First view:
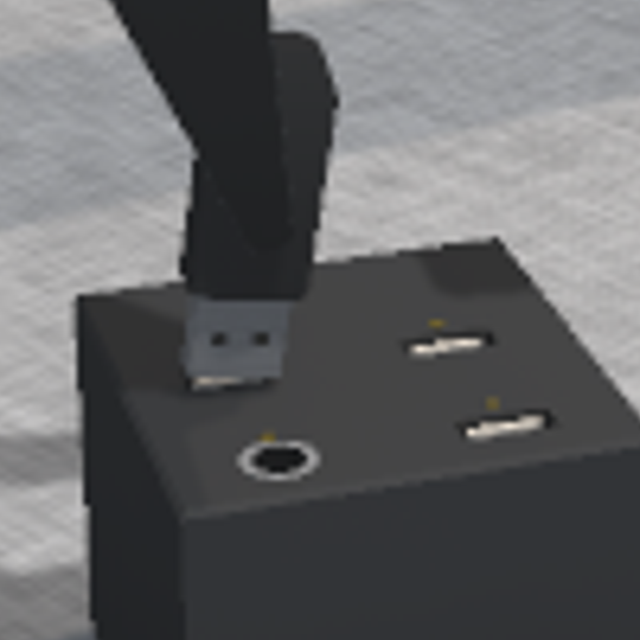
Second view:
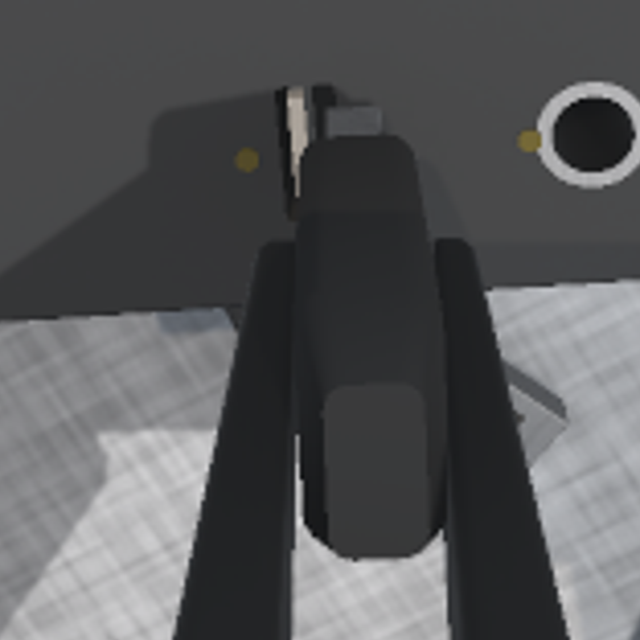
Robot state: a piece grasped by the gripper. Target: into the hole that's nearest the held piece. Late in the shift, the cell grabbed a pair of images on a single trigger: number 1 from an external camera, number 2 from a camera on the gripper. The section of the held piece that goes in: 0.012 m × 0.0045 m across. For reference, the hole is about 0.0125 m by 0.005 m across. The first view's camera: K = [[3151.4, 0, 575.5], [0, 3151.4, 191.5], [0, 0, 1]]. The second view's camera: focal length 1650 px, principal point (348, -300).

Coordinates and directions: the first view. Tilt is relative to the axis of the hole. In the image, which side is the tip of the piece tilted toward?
Left

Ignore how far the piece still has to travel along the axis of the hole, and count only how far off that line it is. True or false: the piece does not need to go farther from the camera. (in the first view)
False

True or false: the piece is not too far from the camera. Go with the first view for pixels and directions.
True
